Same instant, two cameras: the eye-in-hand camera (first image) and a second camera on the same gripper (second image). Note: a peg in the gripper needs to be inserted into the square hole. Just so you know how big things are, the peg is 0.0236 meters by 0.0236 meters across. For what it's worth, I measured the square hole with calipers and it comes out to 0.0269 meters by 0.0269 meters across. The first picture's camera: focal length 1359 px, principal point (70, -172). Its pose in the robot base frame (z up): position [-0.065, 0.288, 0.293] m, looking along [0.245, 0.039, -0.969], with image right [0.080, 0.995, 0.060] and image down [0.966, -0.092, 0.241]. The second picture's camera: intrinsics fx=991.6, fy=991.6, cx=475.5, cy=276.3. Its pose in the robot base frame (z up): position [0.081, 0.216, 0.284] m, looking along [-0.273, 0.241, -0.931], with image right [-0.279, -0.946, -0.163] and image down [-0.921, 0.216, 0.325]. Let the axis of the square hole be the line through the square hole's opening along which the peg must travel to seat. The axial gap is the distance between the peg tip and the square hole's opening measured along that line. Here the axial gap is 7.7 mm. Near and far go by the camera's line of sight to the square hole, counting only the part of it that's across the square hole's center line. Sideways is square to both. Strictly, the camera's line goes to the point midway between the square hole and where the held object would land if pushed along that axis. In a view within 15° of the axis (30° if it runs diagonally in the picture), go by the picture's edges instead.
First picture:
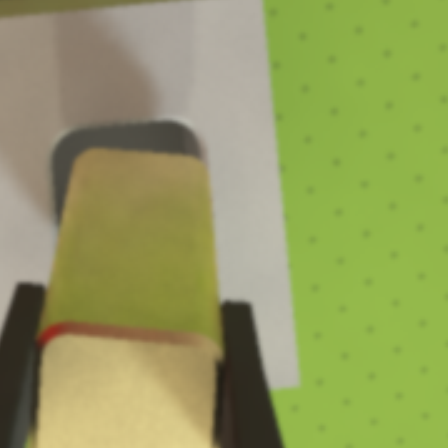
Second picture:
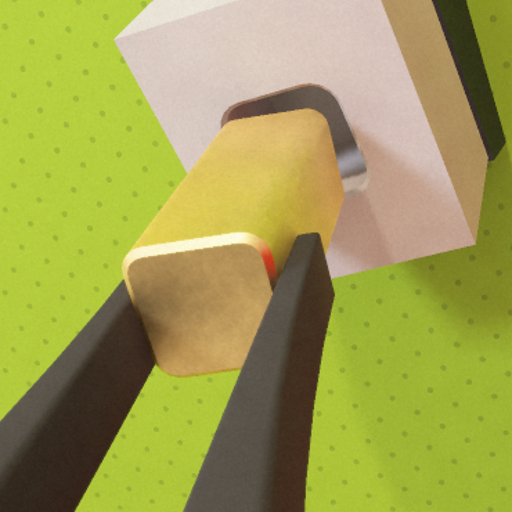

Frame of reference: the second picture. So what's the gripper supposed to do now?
Tilt the peg's back end 10 degrees away from the camera, pivoting on its leading end. Roll it 9 degrees counterclockwise, as seen from its back end. Then slide it straight in.
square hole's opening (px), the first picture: (130, 201)
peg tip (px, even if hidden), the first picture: (138, 216)
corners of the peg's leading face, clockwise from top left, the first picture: (80, 151), (204, 161), (196, 281), (73, 271)
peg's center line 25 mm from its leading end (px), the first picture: (134, 278)
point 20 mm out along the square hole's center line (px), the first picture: (140, 230)
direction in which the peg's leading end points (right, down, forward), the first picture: [0.07, -0.09, 0.99]
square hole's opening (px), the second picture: (296, 151)
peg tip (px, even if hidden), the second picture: (283, 164)
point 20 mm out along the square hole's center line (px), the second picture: (274, 196)
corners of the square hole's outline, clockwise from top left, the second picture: (215, 113), (327, 81), (373, 187), (267, 214)
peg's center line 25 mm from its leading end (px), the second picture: (261, 208)
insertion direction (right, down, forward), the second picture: [0.08, -0.57, 0.82]
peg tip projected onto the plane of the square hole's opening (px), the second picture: (292, 148)
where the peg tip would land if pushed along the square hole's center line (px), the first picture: (134, 206)

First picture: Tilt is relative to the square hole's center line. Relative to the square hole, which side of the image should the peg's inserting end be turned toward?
Left

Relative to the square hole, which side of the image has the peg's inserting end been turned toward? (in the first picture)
Right

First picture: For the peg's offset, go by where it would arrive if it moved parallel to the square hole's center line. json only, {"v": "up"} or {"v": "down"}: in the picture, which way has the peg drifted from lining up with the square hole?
{"v": "down"}

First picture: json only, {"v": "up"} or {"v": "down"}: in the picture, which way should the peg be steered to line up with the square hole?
{"v": "up"}
